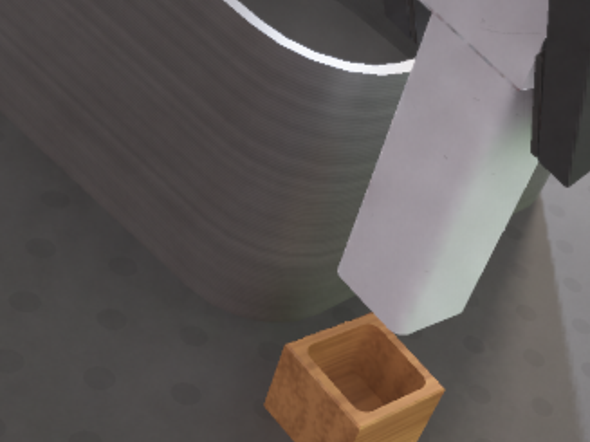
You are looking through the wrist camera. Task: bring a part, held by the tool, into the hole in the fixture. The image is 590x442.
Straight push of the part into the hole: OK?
Yes. It's lined up and straight, so push it straight in.

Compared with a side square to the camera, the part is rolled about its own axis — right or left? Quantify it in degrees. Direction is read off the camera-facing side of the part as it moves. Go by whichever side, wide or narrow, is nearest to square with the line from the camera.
left, 33 deg

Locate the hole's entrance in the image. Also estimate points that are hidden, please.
(367, 366)

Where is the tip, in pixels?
(401, 289)

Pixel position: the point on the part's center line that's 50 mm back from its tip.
(515, 29)

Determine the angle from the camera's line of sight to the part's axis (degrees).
51 deg

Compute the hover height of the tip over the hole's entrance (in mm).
20.2 mm

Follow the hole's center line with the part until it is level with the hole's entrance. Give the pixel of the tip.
(367, 366)

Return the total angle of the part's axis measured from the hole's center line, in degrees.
0 deg
